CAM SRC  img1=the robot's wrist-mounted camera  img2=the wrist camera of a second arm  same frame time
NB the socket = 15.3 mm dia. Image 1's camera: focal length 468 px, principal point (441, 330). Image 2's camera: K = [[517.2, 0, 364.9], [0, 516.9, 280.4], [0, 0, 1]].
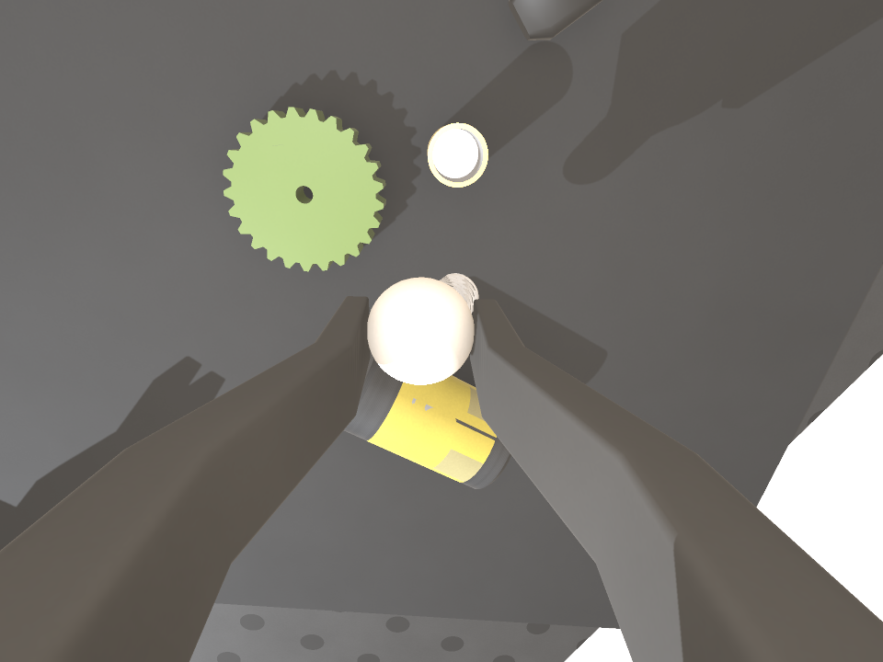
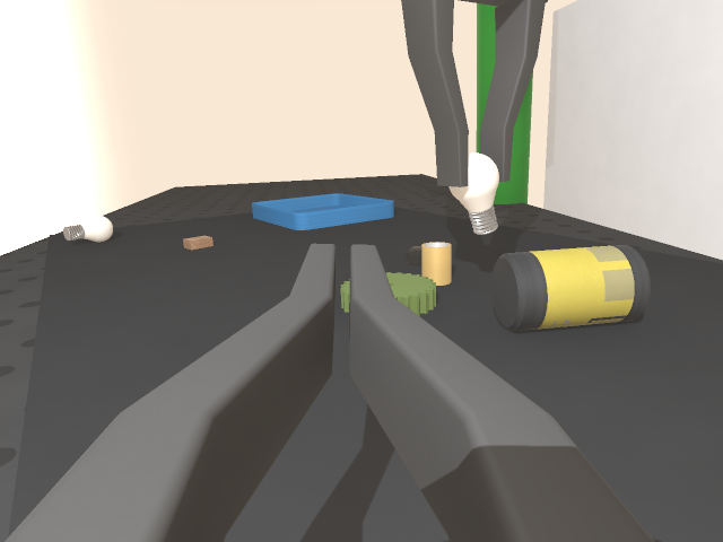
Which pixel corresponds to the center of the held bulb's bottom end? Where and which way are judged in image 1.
(457, 294)
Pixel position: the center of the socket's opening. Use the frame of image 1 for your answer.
(457, 156)
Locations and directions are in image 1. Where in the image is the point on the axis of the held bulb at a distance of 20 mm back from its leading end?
(435, 317)
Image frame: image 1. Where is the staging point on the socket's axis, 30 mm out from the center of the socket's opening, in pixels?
(466, 161)
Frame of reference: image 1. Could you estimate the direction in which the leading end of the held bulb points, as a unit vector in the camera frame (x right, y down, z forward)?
[0.33, -0.37, 0.87]
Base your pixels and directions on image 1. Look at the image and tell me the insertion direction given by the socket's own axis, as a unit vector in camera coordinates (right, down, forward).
[-0.03, -0.39, 0.92]
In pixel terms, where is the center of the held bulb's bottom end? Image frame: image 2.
(485, 228)
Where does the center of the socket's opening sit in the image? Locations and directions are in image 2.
(436, 244)
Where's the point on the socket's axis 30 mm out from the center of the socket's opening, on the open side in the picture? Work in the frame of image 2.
(436, 196)
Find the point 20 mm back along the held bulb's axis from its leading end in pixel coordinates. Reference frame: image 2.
(477, 196)
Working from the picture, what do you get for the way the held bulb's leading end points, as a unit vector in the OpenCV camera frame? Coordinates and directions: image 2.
[0.33, 0.83, 0.46]
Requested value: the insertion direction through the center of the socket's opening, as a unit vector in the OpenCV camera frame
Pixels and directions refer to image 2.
[0.04, 0.96, 0.27]
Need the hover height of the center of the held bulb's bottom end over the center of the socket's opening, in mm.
14.6
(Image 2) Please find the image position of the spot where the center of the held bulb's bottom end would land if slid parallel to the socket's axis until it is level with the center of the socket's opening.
(485, 254)
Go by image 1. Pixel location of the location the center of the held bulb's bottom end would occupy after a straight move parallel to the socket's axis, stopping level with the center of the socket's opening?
(454, 280)
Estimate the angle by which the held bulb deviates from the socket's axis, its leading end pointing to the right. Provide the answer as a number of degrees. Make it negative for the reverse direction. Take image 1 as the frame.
+21
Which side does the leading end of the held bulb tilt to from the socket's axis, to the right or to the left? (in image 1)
Right
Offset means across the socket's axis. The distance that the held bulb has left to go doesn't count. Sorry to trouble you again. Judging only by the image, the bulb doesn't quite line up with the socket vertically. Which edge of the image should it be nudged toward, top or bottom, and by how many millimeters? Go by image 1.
Top, 39.0 mm
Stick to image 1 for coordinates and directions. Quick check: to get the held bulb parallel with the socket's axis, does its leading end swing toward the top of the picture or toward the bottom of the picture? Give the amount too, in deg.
0 degrees
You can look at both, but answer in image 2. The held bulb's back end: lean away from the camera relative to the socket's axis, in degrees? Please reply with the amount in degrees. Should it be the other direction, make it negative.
-16
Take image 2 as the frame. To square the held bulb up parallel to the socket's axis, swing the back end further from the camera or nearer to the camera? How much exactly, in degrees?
16 degrees further
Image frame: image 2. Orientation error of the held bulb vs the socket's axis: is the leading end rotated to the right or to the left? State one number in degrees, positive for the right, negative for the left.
+14
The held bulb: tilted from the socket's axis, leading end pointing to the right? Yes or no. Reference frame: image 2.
Yes
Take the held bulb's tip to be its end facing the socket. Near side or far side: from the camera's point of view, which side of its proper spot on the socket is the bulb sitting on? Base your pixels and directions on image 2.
Near side
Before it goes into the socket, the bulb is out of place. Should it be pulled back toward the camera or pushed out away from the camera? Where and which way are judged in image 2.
Pushed out
